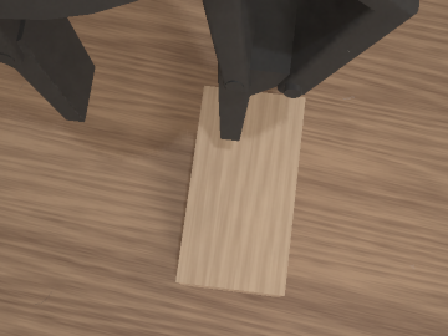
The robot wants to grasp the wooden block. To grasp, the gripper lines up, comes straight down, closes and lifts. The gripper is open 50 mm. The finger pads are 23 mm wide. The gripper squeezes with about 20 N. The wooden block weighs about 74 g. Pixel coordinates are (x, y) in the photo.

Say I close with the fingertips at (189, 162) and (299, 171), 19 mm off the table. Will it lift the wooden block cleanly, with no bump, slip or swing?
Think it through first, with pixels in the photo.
Way in: clear.
The fingers overlap it by 14 mm from their tips.
Width at the pads: 44 mm
Once gripped, the pads press on it head-on.
Weight: about 74 g
Center of mass: (241, 196), 13 mm horizontally from the middle of where it's gripped
The pads can hold that.
Answer: Yes
